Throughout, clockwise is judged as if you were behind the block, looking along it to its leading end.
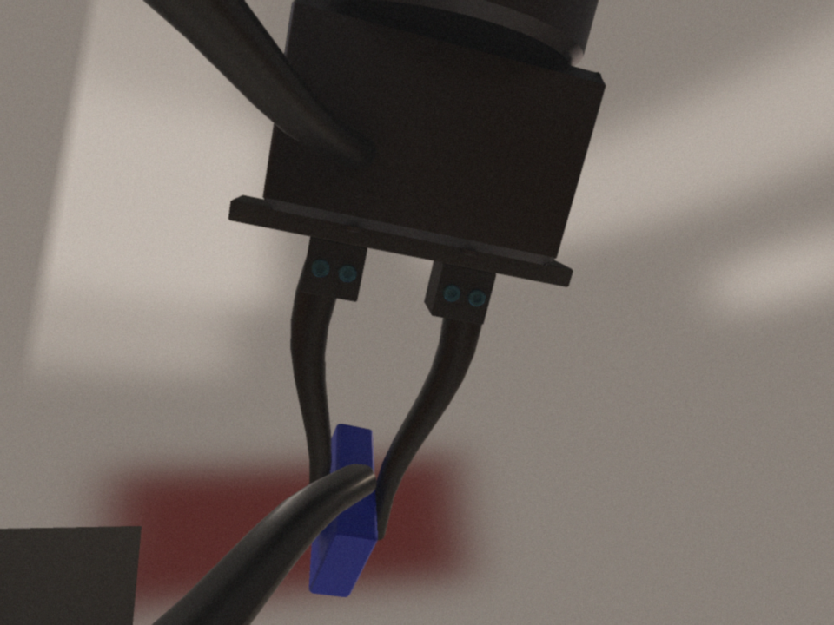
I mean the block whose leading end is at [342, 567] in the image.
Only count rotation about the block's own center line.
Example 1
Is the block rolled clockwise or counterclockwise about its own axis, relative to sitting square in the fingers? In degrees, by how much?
6° counterclockwise
